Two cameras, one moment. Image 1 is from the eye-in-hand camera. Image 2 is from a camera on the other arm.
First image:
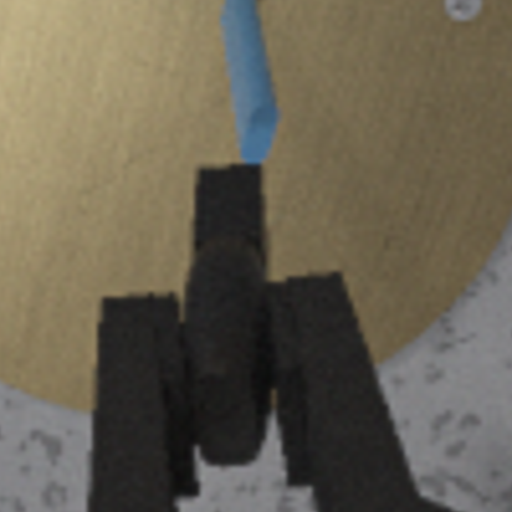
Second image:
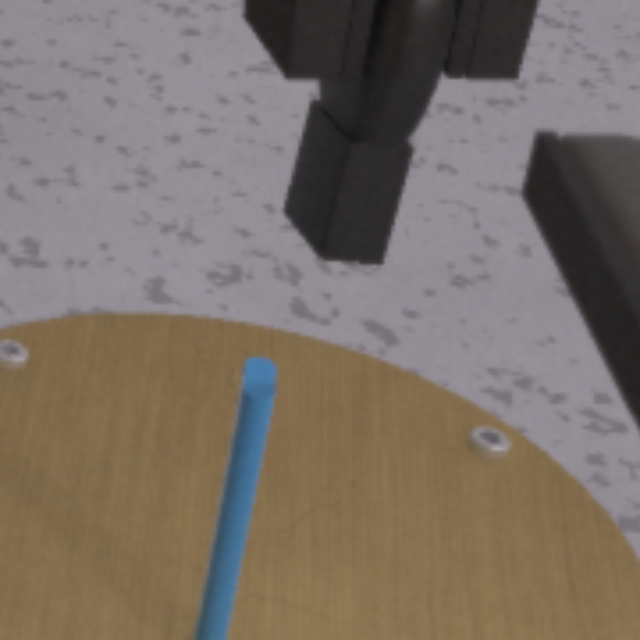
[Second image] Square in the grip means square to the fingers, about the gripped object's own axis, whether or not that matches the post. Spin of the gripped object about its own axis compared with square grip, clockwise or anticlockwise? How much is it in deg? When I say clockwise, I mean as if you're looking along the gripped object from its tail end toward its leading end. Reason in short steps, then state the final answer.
Across its leading end, its midline runs from (299, 235) to (363, 242)
Square in the fingers, that would run from (299, 235) to (363, 242)
So it's rolled about 0°
So: 0 degrees
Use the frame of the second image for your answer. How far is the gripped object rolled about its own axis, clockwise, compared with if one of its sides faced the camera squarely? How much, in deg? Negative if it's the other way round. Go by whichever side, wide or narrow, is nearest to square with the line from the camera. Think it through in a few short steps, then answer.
Across its leading end, its midline runs from (299, 235) to (363, 242)
Square to the camera, that would run from (297, 230) to (365, 248)
So it's rolled about 25° anticlockwise
So: -25
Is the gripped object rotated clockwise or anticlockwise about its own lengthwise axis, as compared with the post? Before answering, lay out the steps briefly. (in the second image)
Across its leading end, its midline runs from (299, 235) to (363, 242)
Matched to the post, that would run from (297, 231) to (365, 246)
So it's rolled about 19° anticlockwise
So: anticlockwise
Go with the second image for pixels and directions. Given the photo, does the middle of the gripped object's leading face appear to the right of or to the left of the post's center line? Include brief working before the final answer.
Leading end at (331, 239), post at (260, 377)
Gap along the axis ≈ 20.5 mm
Pushed straight on, it lands at (301, 384)
Its miss has a component of 42.0 px to the right
Scale that way ≈ 8.43 px/mm
Offset = 42.0 / 8.43 = 5.0 mm
So: right
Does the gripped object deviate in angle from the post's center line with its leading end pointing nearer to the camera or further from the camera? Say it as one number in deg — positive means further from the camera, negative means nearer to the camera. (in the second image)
-8
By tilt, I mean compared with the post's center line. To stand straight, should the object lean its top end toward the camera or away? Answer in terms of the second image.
toward
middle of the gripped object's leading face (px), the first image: (233, 207)
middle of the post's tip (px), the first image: (259, 134)
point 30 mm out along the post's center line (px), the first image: (279, 254)
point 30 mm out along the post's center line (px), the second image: (302, 162)
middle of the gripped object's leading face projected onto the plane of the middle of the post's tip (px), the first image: (223, 129)
